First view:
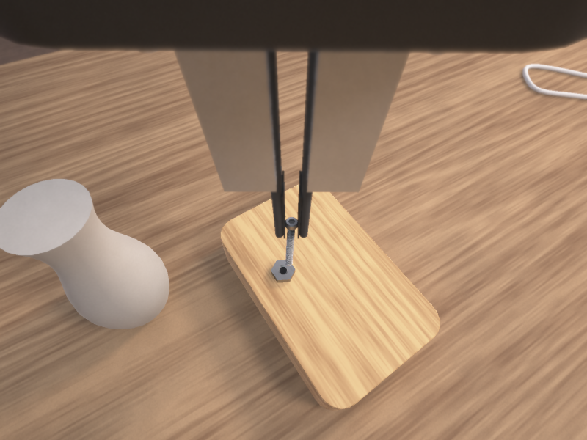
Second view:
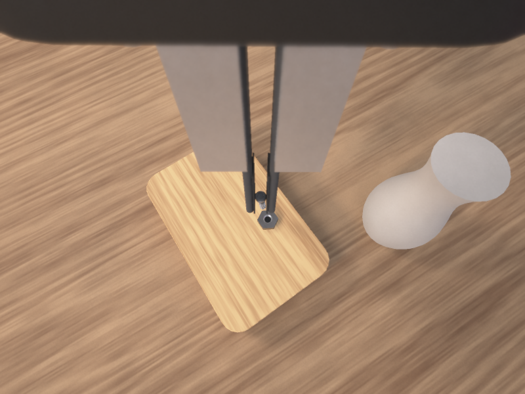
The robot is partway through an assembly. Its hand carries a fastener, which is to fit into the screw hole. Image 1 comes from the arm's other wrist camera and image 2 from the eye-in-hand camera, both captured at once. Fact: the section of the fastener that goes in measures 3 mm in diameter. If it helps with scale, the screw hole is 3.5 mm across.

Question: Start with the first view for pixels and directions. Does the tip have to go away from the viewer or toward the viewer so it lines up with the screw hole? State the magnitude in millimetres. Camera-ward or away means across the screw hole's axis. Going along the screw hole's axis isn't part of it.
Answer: Away, 3 mm
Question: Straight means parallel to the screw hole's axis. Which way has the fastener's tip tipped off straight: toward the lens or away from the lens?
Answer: Toward the lens, by 10°.
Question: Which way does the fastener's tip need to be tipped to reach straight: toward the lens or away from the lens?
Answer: Away from the lens, by 10°.
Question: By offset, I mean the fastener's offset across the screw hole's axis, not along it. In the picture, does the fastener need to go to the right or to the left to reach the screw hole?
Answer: It needs to go to the left.
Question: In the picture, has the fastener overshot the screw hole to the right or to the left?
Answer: It has overshot to the right.
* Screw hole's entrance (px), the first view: [283, 269]
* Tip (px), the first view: [288, 263]
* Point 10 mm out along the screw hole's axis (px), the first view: [283, 260]
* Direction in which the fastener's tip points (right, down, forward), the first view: [-0.05, 0.66, 0.75]
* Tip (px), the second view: [262, 206]
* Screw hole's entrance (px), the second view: [267, 219]
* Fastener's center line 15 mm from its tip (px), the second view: [261, 201]
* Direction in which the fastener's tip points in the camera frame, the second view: [0.04, 0.19, 0.98]
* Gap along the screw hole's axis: 13 mm
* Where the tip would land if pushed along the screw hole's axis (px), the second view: [263, 214]
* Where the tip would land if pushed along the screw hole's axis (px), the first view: [288, 275]
